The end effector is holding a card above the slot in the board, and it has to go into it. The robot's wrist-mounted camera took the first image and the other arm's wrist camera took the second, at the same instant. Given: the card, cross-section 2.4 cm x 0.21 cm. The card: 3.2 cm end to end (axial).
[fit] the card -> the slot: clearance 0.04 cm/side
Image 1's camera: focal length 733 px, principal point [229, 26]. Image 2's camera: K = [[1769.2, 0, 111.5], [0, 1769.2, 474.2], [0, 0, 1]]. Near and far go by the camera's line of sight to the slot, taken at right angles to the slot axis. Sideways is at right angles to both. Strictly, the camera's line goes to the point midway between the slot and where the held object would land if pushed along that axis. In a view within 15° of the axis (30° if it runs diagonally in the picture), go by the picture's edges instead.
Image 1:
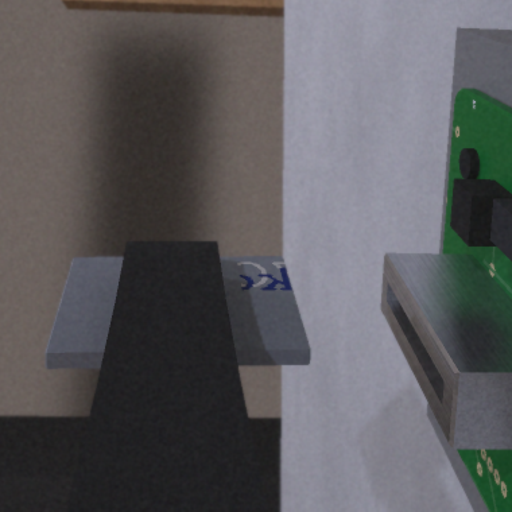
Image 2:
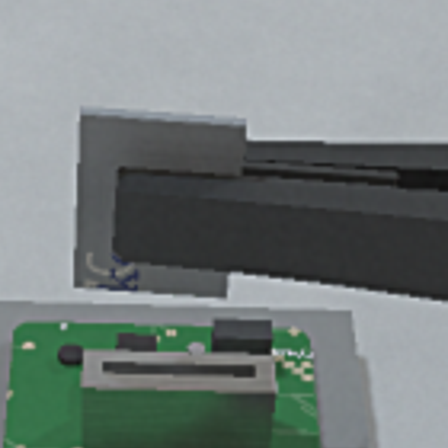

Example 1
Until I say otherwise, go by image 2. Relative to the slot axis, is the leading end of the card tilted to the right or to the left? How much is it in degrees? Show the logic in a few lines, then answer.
Leading end at [150, 290]
30 mm back along its center line: [162, 127]
If it were straight, that would be at [158, 125]
The difference has a component of 4.6 px to the right
At about 6.94 px/mm, that's 4.6 / 6.94 = 0.7 mm
Its back end leans asin(0.7 / 30) = 1° that way, so its leading end points to the left
Answer: 1 degree left

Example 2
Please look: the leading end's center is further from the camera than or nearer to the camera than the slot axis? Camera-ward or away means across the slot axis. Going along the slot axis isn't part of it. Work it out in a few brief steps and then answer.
Image 2: leading end at [150, 290], slot at [179, 369]
Image 1: leading end at [295, 304], slot at [411, 335]
Let g be the gap along the axis, d the offset away from image 2's camera, and s the offset to the right in image 2
s ≈ -5.3 mm
In image 2 it looks 12.0 mm out along the axis: 0.76 g + 0.65 d + 0.01 s = 12.0
In image 1 it looks 15.3 mm out along the axis: 0.96 g - 0.15 d - 0.24 s = 15.3
Solving: g = 14.8 mm, d = 1.2 mm
Answer: Further

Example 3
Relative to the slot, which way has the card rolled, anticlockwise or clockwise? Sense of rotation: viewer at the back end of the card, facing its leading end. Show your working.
Across its leading end, its midline runs from [73, 284] to [226, 295]
Matched to the slot, that would run from [73, 286] to [226, 293]
So it's rolled about 3° clockwise
Answer: Clockwise
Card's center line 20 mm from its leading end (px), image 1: [149, 305]
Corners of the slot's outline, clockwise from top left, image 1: [387, 282], [444, 381], [442, 405], [386, 300]
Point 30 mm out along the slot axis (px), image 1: [184, 333]
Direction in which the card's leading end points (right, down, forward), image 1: [1.00, 0.02, 0.07]
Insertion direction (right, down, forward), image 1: [1.00, 0.03, 0.05]
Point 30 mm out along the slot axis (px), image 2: [189, 216]
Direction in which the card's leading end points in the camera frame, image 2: [-0.05, 0.71, 0.71]
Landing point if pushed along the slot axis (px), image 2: [146, 362]
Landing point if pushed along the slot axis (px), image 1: [401, 305]
